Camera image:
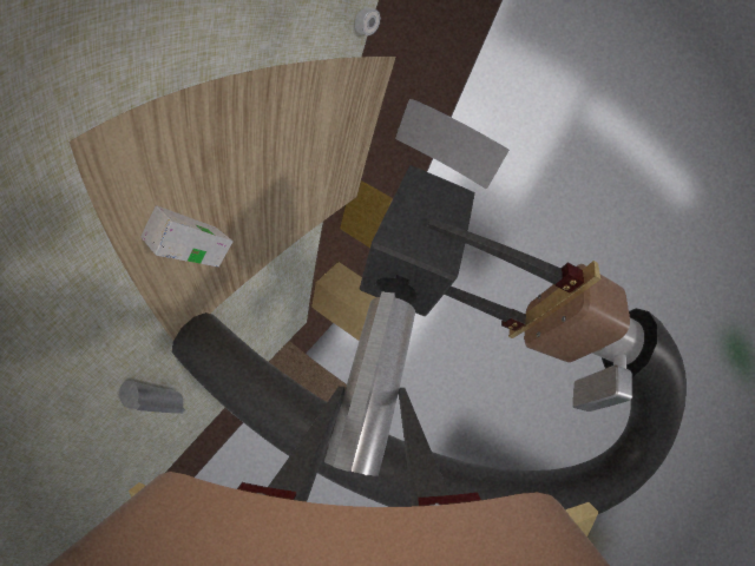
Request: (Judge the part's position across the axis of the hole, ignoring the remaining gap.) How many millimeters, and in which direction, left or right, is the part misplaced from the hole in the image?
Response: 2 mm, right
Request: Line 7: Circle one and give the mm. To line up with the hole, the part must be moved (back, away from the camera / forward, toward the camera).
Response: Back, away from the camera, 8 mm
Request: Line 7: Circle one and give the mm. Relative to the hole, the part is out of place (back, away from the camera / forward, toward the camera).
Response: Forward, toward the camera, 8 mm
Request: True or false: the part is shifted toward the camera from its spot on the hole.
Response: True
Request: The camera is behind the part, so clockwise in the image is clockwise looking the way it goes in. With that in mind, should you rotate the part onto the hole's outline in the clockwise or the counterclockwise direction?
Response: Rotate it in the clockwise direction.
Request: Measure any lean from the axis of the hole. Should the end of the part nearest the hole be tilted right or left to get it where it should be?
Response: right
